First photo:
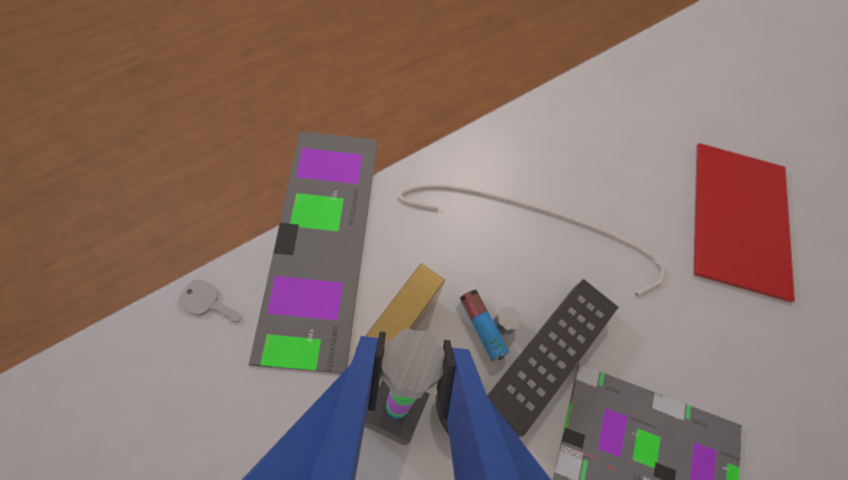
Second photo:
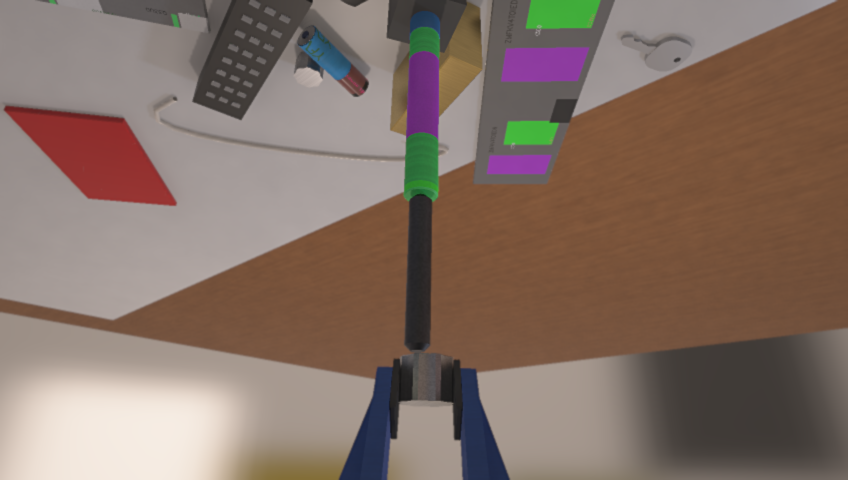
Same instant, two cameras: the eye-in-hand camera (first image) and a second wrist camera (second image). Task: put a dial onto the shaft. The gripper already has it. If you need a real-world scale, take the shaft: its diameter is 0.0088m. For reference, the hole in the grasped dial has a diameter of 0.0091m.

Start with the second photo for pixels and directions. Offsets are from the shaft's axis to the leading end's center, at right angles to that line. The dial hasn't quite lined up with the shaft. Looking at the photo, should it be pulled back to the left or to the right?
It should be pulled back to the left.
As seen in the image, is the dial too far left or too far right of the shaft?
Too far right
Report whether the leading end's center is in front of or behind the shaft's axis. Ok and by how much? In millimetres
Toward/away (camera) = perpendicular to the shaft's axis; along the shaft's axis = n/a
6.2 mm in front
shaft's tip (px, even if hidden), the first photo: (421, 351)
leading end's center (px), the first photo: (409, 368)
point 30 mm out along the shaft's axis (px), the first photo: (432, 326)
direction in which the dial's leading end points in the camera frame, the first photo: [-0.10, 0.42, 0.90]
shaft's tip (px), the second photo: (417, 351)
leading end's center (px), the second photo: (426, 358)
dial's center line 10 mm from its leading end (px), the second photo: (426, 391)
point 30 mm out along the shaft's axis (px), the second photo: (414, 450)
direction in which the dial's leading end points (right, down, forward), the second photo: [0.02, -0.91, 0.41]
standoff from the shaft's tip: 3.4 mm
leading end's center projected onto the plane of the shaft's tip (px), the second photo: (426, 347)
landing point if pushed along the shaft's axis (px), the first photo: (408, 370)
